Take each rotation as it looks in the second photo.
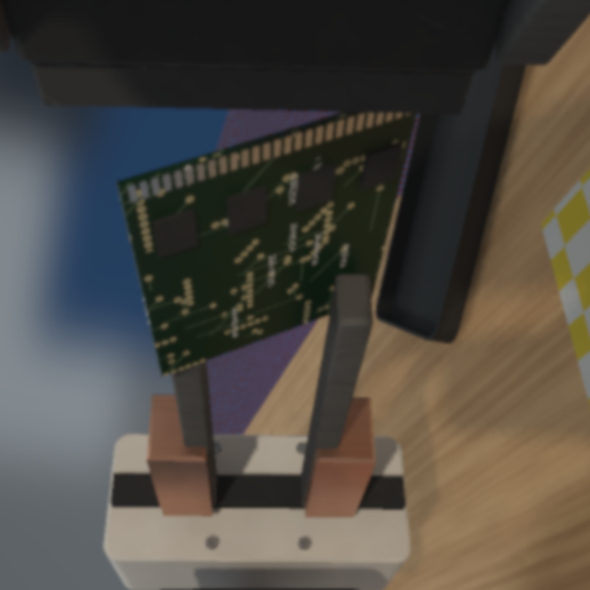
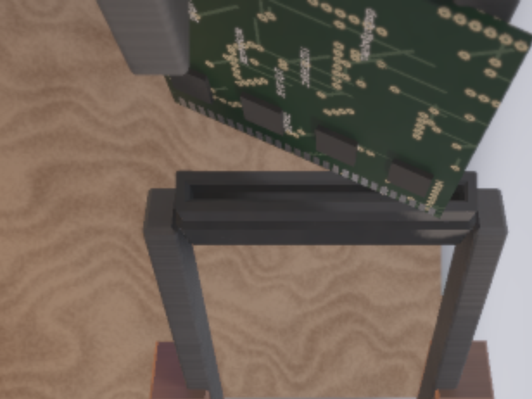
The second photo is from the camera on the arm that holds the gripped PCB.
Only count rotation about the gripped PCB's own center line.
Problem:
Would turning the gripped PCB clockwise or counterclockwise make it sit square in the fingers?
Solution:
Counterclockwise
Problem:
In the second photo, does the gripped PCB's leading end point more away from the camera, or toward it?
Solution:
Away
